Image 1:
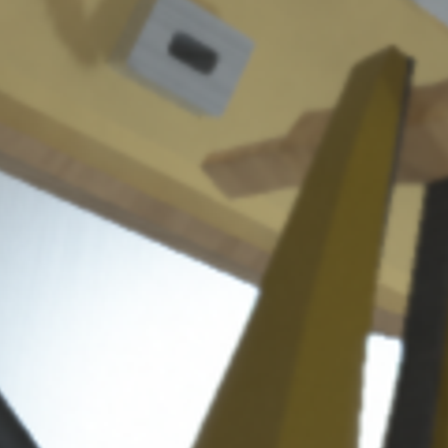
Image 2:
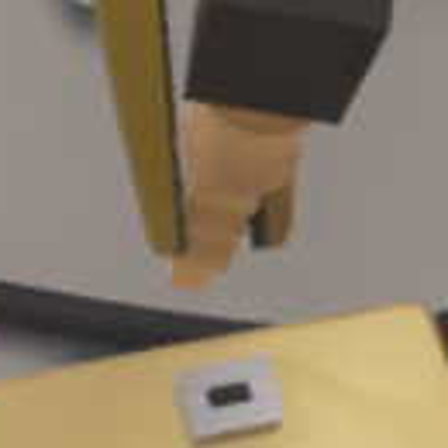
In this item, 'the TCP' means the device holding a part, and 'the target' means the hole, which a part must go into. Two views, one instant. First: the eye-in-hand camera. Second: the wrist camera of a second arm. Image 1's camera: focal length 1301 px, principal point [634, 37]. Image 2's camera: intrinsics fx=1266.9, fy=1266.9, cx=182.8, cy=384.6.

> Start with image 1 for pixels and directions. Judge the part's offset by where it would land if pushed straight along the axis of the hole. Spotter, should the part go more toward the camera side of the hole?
No
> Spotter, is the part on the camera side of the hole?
Yes
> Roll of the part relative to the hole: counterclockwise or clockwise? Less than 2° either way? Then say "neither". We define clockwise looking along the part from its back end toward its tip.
Clockwise
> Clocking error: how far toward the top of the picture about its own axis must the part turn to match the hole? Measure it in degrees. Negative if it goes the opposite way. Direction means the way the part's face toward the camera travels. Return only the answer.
-21
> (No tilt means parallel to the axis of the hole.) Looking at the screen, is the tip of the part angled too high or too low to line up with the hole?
Too low
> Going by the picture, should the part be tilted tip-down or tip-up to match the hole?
tip-up
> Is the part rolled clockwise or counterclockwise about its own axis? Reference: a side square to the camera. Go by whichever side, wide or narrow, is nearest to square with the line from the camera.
Counterclockwise
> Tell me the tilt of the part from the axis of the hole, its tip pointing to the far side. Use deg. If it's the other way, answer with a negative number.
-8
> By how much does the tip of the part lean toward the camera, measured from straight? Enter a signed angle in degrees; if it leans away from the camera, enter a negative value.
8°
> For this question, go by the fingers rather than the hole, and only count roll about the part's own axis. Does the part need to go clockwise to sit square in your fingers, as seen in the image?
No
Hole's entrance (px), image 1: [193, 53]
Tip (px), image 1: [219, 176]
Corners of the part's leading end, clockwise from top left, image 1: [209, 150], [241, 187], [229, 203], [197, 165]
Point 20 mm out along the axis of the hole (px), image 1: [306, 50]
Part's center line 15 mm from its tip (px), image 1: [326, 153]
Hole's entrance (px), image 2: [229, 394]
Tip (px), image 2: [186, 280]
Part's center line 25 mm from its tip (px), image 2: [214, 206]
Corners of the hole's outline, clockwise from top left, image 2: [204, 389], [248, 380], [255, 400], [210, 409]
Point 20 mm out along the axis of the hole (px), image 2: [252, 316]
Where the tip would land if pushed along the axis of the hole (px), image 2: [179, 318]
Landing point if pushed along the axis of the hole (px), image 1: [169, 172]
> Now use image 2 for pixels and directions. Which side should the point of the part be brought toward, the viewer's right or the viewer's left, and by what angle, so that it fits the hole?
The viewer's right, 4°
